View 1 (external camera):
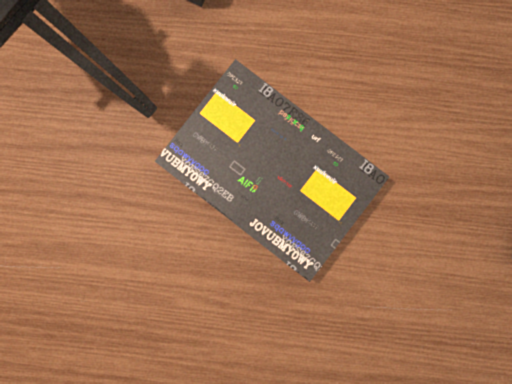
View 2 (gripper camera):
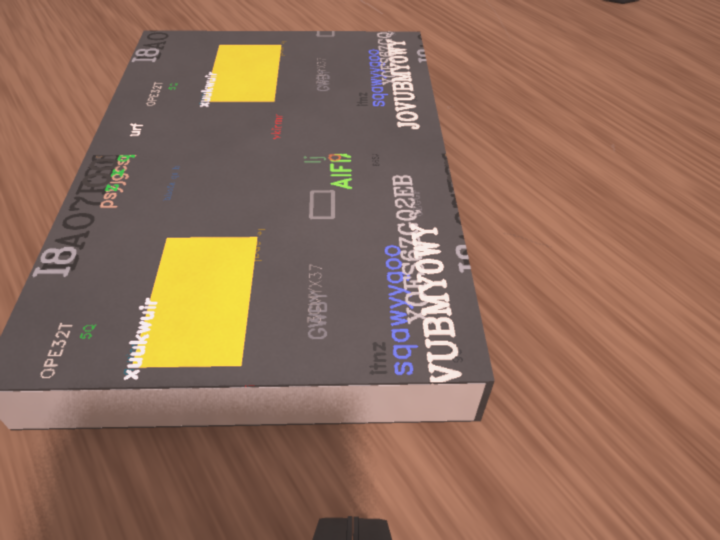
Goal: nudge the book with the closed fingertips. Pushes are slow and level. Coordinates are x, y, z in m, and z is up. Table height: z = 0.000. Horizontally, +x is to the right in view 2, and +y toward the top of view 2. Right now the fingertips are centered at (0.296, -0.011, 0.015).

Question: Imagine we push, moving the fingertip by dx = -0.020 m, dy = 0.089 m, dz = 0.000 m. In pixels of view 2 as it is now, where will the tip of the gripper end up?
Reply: (291, 236)

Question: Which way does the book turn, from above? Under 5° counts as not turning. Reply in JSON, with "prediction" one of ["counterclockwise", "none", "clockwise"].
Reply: {"prediction": "none"}

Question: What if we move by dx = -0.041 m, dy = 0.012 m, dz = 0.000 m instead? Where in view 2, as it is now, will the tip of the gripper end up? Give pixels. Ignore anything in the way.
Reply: (171, 472)

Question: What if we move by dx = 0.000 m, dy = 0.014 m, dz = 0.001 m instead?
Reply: (353, 463)

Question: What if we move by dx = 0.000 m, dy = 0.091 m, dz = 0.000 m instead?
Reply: (355, 231)

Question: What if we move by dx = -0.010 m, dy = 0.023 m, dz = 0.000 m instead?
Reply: (313, 428)

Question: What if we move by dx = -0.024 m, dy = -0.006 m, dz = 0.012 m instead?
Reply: (228, 535)

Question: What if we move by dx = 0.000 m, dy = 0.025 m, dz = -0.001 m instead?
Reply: (353, 421)

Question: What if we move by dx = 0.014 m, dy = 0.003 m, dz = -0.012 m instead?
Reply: (411, 533)
